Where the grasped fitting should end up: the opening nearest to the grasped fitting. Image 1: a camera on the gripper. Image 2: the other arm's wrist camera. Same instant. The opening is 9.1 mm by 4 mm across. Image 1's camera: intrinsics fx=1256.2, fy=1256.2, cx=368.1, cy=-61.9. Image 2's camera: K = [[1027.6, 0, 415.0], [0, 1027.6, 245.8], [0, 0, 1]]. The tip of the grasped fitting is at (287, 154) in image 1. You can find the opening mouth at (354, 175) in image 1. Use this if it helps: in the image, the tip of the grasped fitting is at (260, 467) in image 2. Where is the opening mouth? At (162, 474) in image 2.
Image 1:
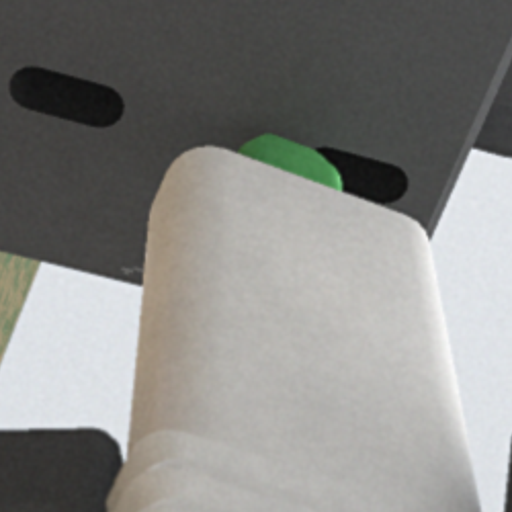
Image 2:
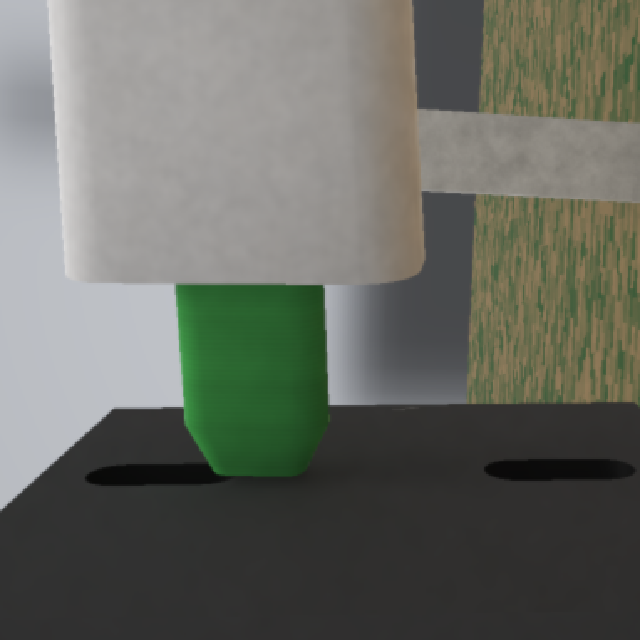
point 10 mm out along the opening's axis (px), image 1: (357, 254)
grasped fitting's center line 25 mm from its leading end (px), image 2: (235, 36)
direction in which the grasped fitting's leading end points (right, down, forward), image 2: [0.02, 0.97, 0.22]
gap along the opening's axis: 0.5 mm
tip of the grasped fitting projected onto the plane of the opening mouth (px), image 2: (260, 476)
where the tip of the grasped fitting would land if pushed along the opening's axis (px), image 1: (287, 150)

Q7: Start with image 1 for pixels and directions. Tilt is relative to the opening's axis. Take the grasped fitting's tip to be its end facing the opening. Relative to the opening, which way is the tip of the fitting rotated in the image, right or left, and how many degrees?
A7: Left, 3 degrees

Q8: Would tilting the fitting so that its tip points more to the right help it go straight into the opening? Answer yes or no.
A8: yes

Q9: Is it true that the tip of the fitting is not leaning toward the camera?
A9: Yes

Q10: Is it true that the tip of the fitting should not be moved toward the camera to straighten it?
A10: No

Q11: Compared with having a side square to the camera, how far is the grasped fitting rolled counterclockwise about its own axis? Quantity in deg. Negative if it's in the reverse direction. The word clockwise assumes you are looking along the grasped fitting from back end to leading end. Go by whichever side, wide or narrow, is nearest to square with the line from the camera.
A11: -26

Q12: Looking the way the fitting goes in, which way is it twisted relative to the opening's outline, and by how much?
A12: Clockwise, 6°

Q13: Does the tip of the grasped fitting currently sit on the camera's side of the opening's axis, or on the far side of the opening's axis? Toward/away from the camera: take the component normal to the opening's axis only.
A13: camera's side

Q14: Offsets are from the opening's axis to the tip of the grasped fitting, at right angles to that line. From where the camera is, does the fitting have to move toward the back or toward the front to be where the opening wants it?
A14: back
